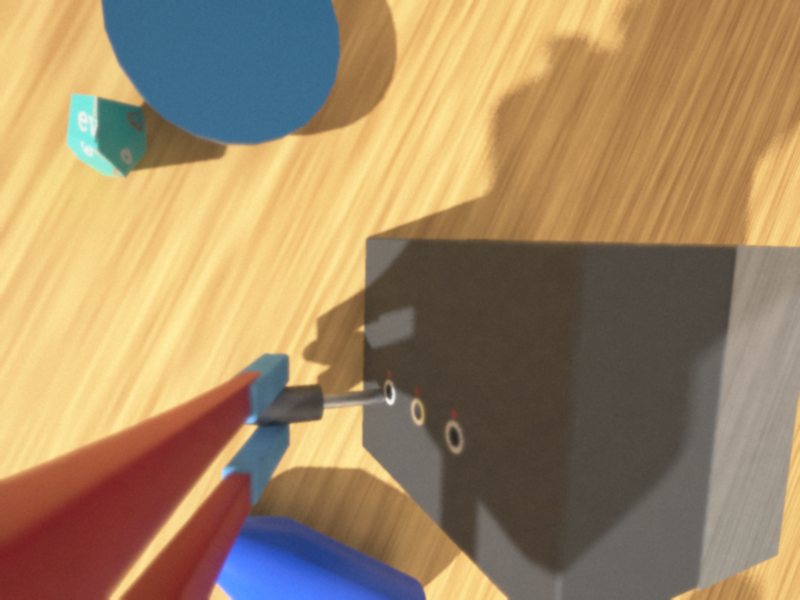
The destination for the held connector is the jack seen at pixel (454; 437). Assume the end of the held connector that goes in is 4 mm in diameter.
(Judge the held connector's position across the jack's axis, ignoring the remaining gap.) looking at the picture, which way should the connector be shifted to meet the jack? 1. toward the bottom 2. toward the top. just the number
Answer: 1
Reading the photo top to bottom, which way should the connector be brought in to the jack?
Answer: Toward the bottom
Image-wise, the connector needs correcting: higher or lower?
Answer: Lower
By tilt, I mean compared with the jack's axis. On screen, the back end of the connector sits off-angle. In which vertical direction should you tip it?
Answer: Down
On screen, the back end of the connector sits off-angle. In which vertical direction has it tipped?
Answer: Up
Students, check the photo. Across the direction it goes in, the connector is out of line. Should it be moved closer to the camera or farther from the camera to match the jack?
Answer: Closer
